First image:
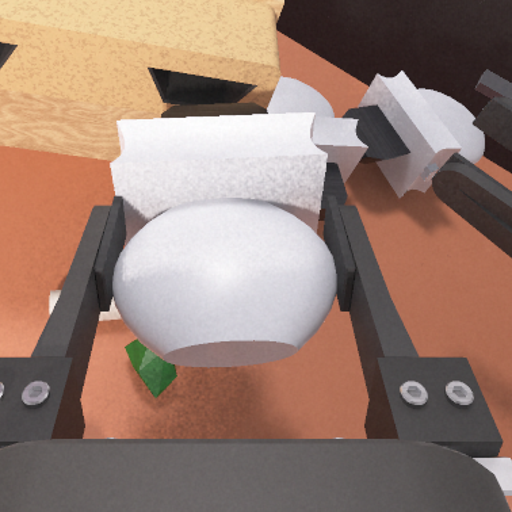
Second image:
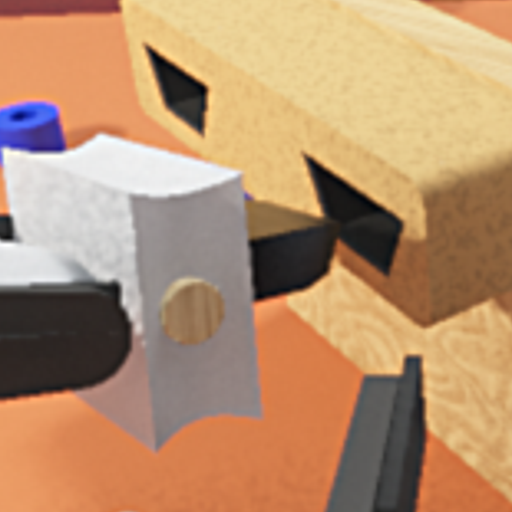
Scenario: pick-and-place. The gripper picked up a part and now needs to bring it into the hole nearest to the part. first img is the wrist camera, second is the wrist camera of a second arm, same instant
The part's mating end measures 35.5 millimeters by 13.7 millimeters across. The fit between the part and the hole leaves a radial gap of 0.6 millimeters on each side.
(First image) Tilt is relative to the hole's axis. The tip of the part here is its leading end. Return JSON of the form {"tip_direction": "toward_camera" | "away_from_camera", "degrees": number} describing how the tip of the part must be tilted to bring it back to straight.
{"tip_direction": "toward_camera", "degrees": 9}
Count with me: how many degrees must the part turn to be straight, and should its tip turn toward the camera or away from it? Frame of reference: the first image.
9 degrees, toward the camera.
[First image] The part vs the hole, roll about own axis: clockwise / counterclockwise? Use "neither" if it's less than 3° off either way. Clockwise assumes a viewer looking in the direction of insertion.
counterclockwise
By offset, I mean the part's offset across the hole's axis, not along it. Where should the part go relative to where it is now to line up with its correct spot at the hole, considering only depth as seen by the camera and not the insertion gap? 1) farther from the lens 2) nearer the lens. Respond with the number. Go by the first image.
1
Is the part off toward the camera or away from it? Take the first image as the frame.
toward
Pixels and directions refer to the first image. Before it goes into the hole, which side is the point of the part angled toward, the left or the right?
It's angled toward the left.
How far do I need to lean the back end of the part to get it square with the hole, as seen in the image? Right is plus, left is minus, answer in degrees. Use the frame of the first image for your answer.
-3°
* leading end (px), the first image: [213, 116]
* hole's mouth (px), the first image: [198, 92]
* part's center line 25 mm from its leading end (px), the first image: [217, 165]
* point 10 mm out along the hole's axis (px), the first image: [197, 112]
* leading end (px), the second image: [304, 238]
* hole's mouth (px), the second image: [353, 219]
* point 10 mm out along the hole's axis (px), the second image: [309, 235]
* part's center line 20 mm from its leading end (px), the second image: [207, 259]
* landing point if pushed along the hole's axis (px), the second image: [365, 215]
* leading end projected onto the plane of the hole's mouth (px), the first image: [214, 88]
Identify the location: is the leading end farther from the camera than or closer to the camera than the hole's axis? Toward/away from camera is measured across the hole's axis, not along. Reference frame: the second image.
closer
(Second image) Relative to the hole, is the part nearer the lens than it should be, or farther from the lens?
Nearer
